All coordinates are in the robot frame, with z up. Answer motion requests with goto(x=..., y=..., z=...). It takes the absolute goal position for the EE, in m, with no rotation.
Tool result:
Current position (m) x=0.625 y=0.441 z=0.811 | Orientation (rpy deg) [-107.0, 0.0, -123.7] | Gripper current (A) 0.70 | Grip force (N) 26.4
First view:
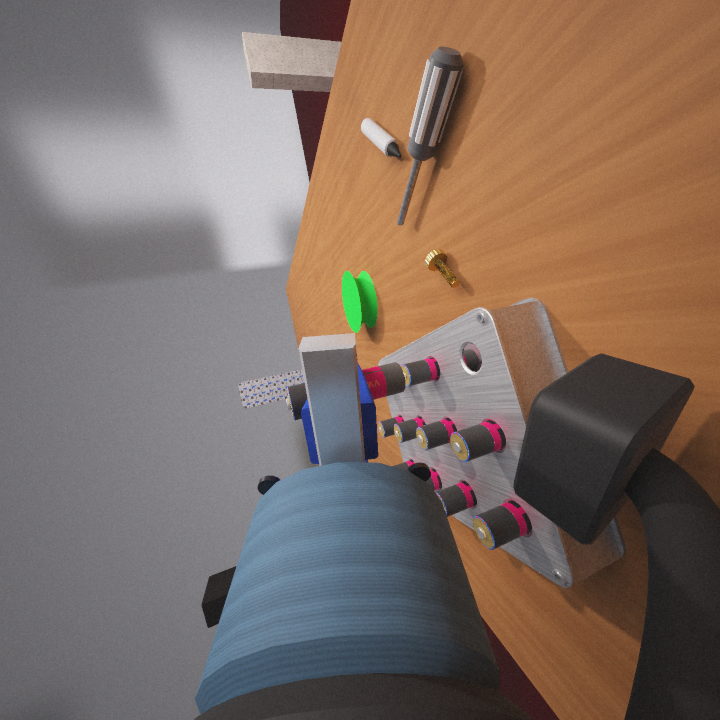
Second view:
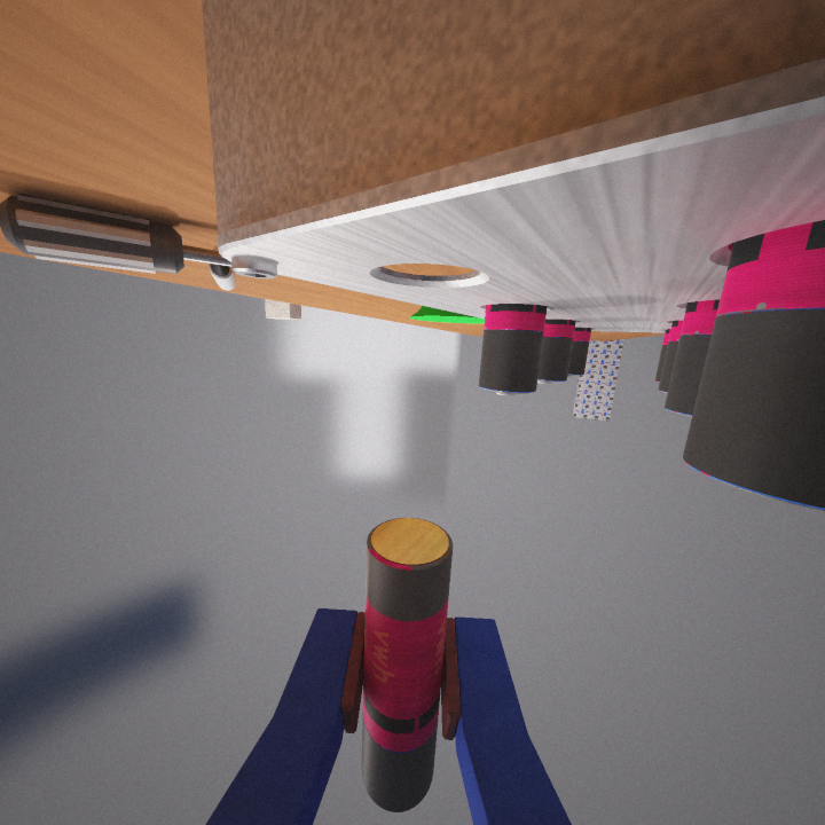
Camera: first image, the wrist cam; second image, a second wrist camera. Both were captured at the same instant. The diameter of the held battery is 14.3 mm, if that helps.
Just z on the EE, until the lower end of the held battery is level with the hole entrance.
goto(x=0.625, y=0.441, z=0.770)
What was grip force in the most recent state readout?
26.4 N
